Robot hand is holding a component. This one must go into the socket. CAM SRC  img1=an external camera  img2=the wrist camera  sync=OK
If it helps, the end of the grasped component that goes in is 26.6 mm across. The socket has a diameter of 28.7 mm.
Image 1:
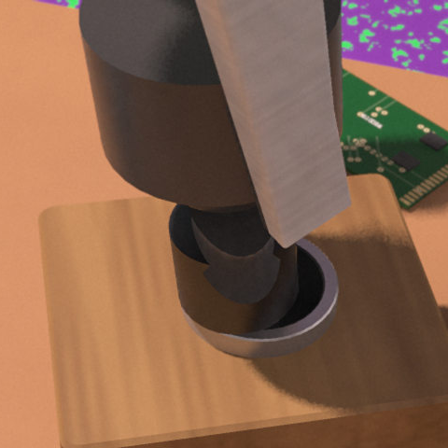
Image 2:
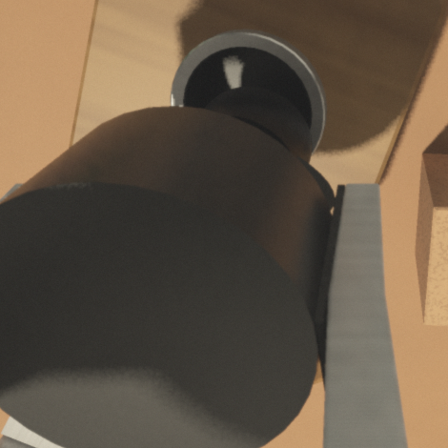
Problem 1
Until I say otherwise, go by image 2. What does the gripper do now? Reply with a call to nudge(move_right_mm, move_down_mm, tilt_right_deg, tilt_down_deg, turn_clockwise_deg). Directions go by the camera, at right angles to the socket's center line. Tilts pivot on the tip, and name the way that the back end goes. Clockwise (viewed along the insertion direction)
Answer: nudge(-1.4, -6.5, 2, -4, 0)
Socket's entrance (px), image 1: x=259, y=280
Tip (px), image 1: x=238, y=291
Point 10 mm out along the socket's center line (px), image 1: x=261, y=249
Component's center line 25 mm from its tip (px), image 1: x=230, y=209
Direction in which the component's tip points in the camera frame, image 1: [0.03, 0.70, 0.71]
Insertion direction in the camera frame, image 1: [-0.06, 0.71, 0.70]
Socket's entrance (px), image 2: x=248, y=111
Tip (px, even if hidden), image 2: x=256, y=140
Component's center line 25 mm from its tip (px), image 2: x=230, y=184
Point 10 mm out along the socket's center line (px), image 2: x=239, y=122
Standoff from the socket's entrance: 1 mm
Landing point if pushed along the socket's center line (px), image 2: x=257, y=138
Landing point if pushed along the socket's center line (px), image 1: x=238, y=295
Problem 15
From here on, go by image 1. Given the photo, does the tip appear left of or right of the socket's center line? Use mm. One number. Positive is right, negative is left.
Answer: -5
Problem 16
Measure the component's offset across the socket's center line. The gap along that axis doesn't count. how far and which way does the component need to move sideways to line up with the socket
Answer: 5 mm right
